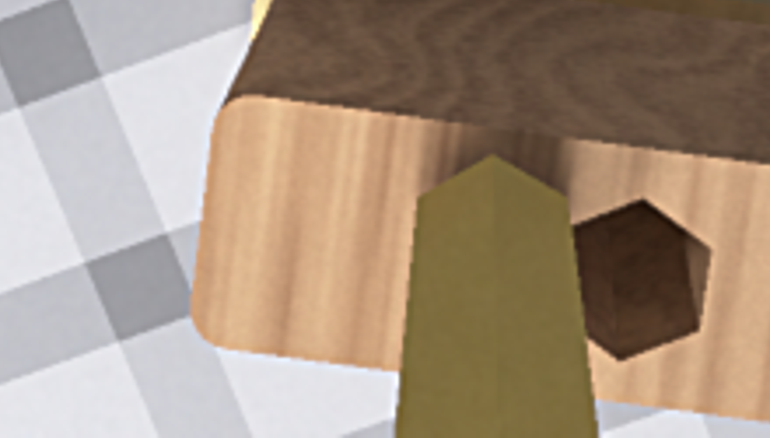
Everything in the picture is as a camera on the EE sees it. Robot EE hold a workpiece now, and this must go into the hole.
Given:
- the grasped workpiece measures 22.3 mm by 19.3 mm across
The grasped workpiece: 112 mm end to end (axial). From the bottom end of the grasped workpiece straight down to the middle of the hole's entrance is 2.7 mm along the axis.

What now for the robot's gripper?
Swing the workpiece's rear end 2 deg left and 4 deg farther from the camera, pivoting on its tip. Roll it 7 deg clockwise, as seen from its rear end. Move the workpiece 17.8 mm right and 7.2 mm farther from the camera. Then push it straight in.
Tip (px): [491, 240]
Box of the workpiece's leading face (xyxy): [416, 159, 567, 321]
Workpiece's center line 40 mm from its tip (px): [494, 405]
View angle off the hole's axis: 29 deg
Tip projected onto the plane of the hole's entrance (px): [492, 230]
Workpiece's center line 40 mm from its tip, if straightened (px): [480, 431]
